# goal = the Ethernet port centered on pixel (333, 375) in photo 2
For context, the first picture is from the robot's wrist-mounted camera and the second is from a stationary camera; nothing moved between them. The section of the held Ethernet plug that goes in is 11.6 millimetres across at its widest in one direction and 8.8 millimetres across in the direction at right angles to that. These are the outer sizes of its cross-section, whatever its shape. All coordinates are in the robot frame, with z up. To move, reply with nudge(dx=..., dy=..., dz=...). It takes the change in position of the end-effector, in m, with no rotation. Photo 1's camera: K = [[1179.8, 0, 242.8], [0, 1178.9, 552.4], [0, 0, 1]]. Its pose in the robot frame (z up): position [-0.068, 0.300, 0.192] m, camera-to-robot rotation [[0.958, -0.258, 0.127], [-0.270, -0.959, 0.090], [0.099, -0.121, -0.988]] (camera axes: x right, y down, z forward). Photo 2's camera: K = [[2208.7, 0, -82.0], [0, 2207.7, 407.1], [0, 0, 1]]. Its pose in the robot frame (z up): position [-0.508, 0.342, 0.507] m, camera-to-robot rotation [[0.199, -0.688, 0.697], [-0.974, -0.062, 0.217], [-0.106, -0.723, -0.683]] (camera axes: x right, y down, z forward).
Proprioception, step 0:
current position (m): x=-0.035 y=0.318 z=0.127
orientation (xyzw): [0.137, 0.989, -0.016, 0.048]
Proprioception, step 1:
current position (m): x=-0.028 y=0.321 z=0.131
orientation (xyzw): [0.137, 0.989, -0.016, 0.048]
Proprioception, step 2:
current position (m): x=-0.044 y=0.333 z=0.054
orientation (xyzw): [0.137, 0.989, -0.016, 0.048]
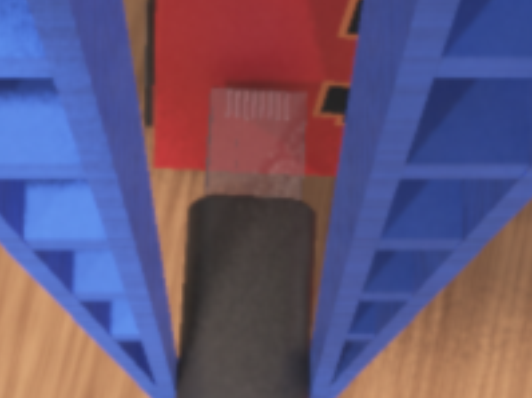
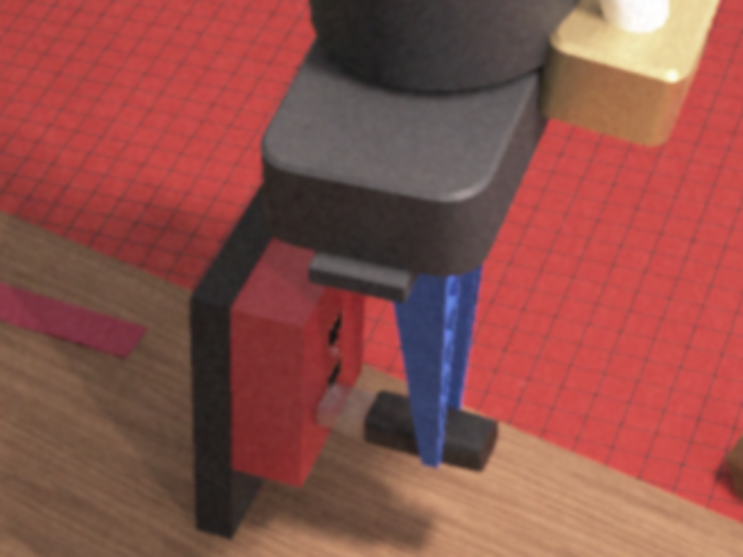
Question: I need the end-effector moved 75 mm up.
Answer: nudge(dx=0.000, dy=0.000, dz=0.075)

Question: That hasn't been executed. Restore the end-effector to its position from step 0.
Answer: nudge(dx=0.009, dy=-0.015, dz=0.073)
